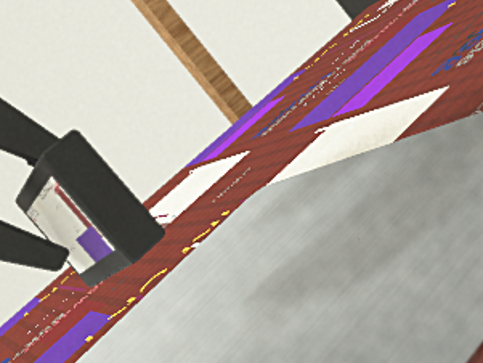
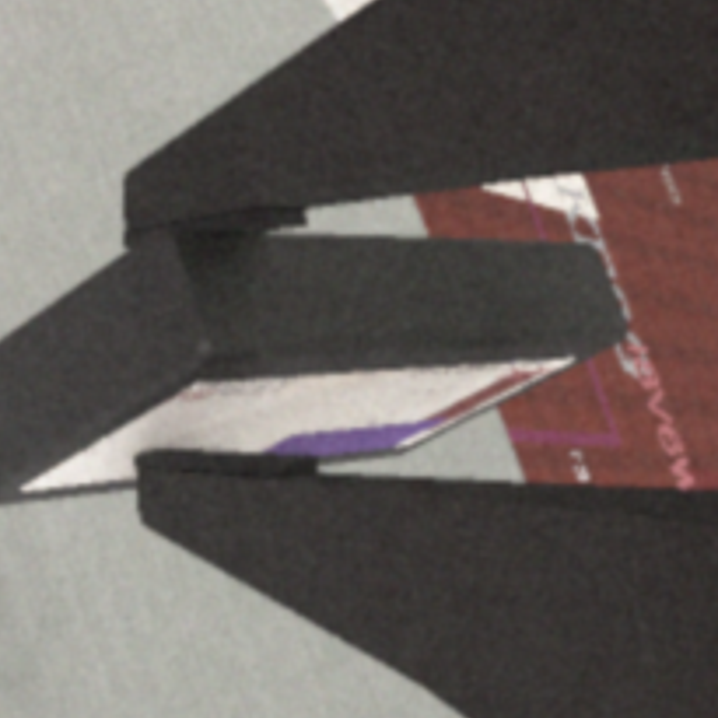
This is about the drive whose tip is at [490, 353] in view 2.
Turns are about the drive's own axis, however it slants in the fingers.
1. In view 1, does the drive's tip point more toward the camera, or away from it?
toward

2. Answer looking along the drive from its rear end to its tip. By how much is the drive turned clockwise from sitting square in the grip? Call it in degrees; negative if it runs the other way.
-22
